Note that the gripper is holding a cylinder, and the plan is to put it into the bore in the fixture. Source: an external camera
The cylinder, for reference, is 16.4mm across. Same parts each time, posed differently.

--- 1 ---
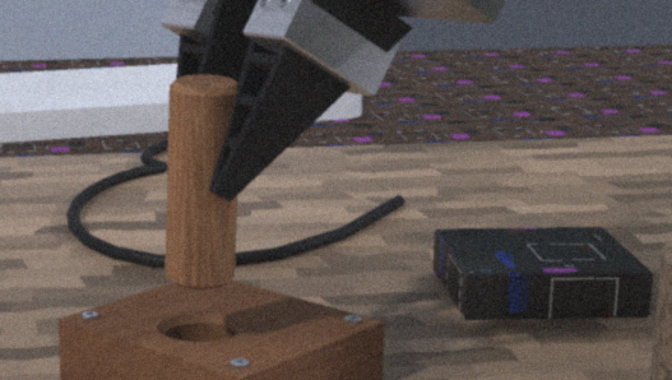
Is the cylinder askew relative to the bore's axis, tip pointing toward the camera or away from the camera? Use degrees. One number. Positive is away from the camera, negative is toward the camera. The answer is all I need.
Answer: +4
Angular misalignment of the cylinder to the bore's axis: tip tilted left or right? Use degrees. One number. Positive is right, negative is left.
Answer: -2
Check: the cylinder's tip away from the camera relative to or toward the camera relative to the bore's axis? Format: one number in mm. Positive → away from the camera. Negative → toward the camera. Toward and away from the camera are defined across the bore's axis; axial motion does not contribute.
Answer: -7.8
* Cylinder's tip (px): x=199, y=279
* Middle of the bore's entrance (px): x=200, y=327
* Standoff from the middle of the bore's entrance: 14.6 mm

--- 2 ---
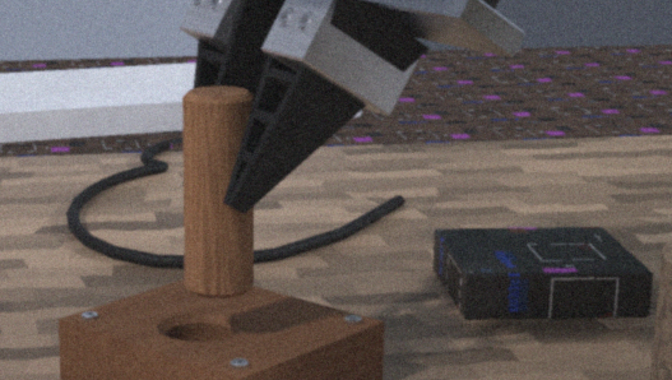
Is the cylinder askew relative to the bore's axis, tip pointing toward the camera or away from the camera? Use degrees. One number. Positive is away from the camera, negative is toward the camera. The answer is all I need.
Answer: 0
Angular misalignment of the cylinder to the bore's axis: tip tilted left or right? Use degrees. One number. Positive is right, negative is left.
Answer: 0
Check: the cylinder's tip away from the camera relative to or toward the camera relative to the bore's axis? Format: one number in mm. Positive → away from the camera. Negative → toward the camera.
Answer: -5.6
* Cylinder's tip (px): x=219, y=289
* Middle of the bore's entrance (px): x=200, y=327
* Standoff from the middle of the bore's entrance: 11.4 mm

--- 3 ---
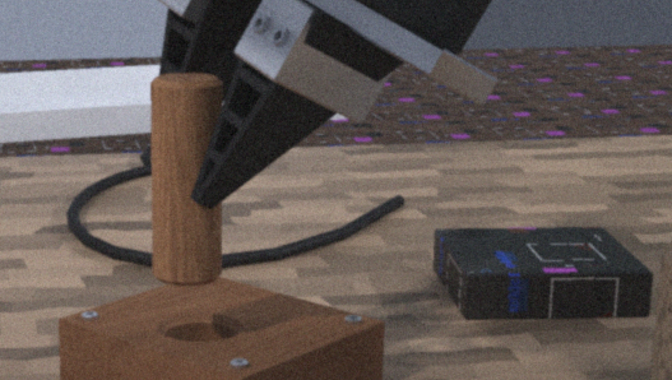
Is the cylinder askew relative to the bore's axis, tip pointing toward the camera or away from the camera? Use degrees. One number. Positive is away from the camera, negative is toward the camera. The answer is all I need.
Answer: -1
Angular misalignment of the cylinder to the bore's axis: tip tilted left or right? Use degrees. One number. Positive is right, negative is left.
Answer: 0
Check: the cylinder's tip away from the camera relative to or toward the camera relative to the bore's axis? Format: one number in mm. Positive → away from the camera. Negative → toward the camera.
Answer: -7.2
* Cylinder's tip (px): x=187, y=278
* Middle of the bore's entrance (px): x=200, y=327
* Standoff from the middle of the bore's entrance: 14.7 mm

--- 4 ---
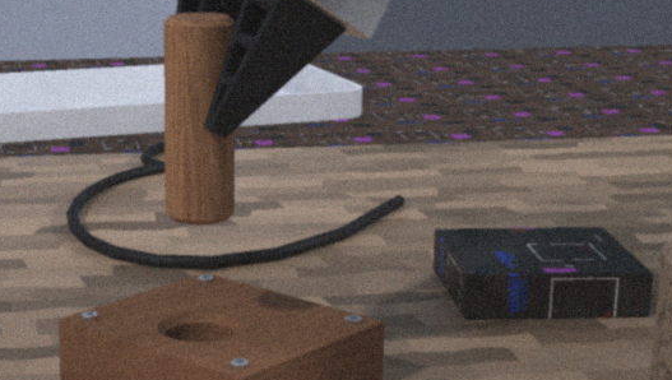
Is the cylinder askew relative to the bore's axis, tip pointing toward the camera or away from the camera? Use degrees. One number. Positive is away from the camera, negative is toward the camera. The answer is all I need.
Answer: 0
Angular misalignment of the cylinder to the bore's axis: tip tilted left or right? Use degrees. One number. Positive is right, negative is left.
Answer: 0
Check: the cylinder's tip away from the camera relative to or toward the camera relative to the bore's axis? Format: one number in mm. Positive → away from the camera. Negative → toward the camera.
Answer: 0.0
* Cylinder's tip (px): x=199, y=217
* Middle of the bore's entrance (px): x=200, y=327
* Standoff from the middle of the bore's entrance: 27.6 mm

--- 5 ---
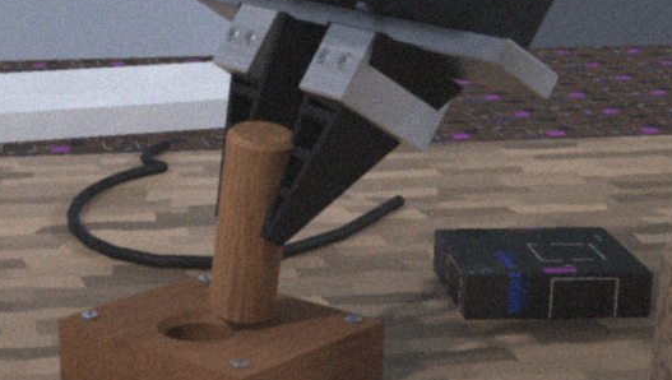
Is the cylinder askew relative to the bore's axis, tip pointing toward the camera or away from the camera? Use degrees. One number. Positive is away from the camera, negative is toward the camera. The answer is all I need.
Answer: +10
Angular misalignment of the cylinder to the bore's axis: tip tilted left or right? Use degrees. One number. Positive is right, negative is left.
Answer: -6
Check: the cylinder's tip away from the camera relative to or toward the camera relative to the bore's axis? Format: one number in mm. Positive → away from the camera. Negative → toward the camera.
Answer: +4.2
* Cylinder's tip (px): x=240, y=311
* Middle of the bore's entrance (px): x=200, y=327
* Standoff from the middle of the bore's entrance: 2.6 mm

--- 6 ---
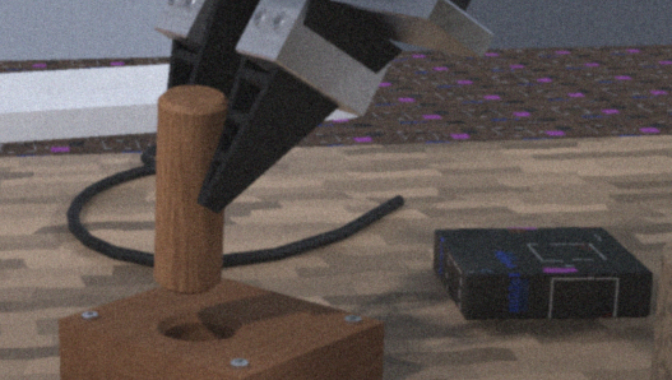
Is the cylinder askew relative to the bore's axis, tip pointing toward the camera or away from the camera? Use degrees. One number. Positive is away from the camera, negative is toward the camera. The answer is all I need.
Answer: +10
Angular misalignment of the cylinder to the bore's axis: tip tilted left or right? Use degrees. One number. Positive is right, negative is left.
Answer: -2
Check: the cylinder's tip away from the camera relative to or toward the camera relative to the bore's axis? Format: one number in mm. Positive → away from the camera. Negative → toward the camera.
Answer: +0.4
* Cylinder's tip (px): x=187, y=281
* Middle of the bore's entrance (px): x=200, y=327
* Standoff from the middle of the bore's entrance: 11.6 mm

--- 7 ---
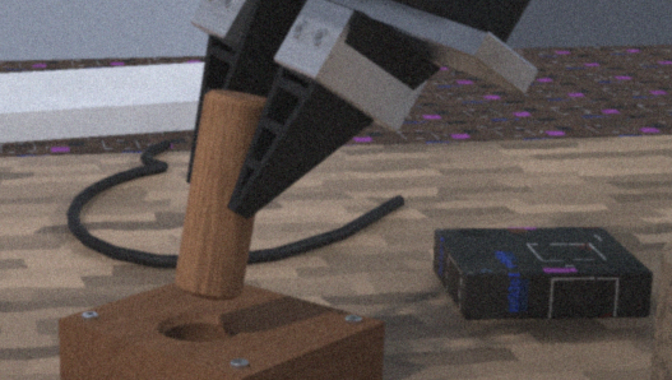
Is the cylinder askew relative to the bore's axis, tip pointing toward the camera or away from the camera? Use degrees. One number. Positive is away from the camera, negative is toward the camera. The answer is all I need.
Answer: -4
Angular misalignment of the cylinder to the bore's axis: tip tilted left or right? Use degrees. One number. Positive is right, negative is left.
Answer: -9
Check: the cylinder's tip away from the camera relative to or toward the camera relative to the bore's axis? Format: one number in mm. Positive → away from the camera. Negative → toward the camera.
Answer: -4.5
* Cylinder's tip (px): x=207, y=292
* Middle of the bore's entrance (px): x=200, y=327
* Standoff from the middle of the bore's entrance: 10.3 mm

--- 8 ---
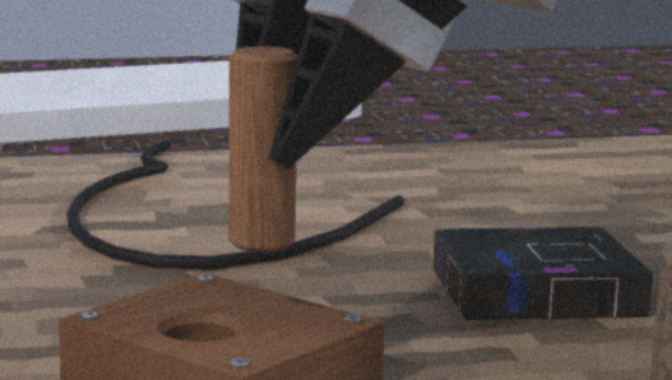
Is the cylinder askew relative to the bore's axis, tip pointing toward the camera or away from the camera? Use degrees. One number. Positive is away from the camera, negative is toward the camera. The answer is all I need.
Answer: 0
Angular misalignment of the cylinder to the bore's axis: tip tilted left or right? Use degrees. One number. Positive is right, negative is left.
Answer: 0
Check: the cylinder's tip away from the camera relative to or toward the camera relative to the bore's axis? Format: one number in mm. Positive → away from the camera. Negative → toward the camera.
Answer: +9.6
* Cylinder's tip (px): x=261, y=244
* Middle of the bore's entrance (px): x=200, y=327
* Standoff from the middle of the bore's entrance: 18.2 mm
